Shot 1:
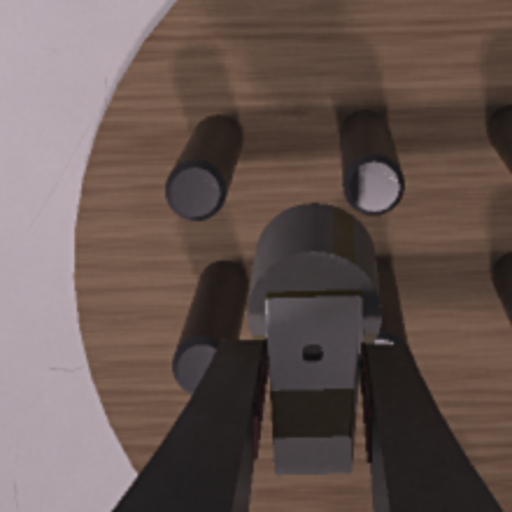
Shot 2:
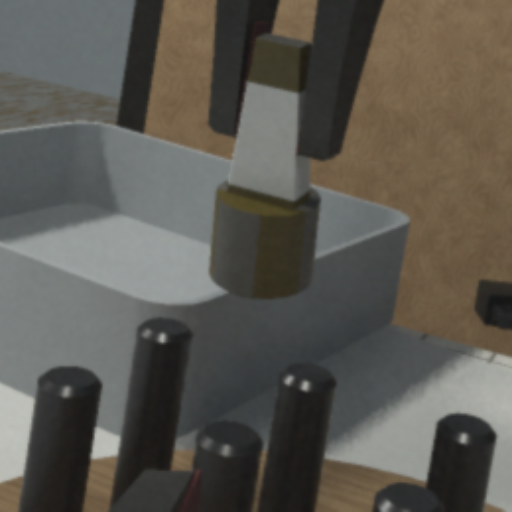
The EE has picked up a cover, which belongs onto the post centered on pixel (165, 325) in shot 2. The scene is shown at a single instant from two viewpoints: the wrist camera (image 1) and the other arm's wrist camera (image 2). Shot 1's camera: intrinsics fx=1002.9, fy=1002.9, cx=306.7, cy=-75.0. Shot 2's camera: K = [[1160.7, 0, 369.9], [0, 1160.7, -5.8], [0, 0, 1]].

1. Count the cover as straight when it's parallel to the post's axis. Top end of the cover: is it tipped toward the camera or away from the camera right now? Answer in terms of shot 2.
toward
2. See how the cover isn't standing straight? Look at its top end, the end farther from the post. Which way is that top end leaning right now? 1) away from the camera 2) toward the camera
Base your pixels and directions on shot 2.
2
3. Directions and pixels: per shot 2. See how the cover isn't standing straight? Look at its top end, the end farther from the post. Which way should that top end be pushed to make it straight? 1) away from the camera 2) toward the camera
1
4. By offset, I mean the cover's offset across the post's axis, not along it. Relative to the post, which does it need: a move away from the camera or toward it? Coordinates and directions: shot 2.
away
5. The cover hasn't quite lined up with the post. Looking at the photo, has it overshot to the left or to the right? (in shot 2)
It has overshot to the right.
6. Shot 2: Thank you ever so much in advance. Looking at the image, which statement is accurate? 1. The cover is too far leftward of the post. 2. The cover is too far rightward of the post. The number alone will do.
2
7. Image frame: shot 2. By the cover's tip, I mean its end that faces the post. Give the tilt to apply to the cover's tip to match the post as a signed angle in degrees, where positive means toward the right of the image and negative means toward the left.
-4°
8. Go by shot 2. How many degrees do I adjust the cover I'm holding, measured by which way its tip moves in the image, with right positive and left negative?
-4°
